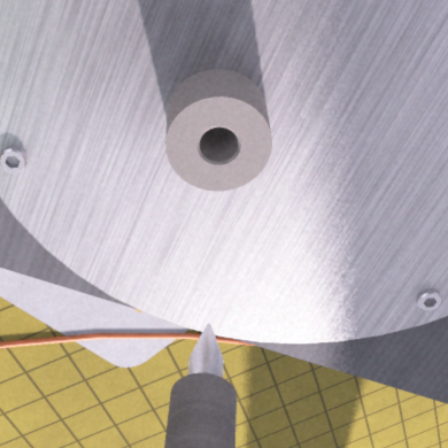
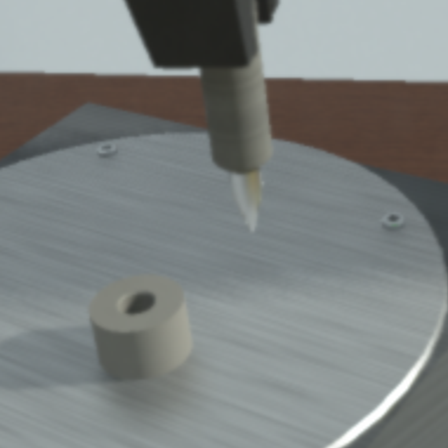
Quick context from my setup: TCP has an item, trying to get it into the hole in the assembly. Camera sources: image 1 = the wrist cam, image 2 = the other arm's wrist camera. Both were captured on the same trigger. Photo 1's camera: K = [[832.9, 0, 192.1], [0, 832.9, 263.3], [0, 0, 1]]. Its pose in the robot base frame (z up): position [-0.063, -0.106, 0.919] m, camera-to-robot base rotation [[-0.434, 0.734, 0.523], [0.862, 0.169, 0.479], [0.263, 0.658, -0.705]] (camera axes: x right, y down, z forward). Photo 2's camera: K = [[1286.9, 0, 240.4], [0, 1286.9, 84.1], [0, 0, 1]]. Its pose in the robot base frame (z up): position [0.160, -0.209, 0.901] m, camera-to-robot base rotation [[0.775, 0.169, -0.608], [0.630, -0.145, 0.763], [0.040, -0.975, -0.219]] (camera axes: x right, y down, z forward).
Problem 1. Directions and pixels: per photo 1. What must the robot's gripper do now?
Tilt the item's rear end 4 degrees to the right, pivoting on its tip. Move the item 3.4 mm to the right and 26.0 mm toward the viewer. Then push it straight in.
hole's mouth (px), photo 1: (219, 145)
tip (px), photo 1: (208, 325)
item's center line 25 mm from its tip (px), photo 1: (200, 434)
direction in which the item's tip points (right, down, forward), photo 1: [0.07, -0.62, 0.78]
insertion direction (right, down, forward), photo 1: [-0.01, -0.60, 0.80]
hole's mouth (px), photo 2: (136, 302)
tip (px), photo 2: (252, 230)
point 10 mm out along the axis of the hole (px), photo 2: (128, 260)
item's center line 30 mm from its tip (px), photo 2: (234, 91)
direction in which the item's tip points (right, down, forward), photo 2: [0.11, 0.86, 0.50]
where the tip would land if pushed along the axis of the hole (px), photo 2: (263, 312)
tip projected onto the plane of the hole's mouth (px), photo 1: (206, 263)
